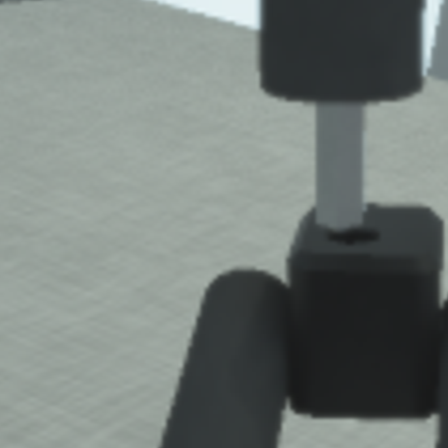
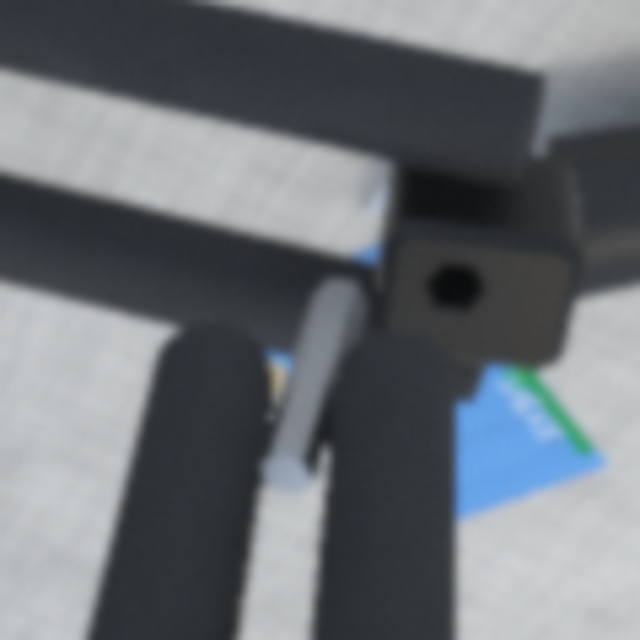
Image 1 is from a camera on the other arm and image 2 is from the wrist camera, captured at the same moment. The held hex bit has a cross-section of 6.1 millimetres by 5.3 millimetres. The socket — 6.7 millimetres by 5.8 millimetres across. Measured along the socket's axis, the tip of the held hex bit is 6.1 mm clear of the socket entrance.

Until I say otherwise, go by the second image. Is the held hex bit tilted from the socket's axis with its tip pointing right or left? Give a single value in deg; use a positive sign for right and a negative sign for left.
7

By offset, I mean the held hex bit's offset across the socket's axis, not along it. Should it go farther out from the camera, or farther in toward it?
Farther out from the camera, 1.7 mm.

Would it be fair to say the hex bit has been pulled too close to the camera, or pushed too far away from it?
pulled

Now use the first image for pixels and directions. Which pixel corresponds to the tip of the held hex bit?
(339, 221)

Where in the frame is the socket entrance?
(352, 234)

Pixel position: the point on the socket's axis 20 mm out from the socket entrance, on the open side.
(353, 76)

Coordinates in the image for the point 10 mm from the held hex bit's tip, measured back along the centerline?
(340, 139)

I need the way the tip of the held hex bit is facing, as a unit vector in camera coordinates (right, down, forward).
[0.00, 0.90, 0.44]

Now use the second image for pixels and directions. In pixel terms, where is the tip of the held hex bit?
(341, 298)

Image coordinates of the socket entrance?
(455, 288)

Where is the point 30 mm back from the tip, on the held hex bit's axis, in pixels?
(290, 459)

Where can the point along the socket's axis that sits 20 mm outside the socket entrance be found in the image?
(454, 388)

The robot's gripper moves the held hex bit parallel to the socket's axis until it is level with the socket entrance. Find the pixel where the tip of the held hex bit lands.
(344, 270)

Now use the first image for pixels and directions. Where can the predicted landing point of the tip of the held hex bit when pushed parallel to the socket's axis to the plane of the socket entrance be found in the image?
(339, 270)
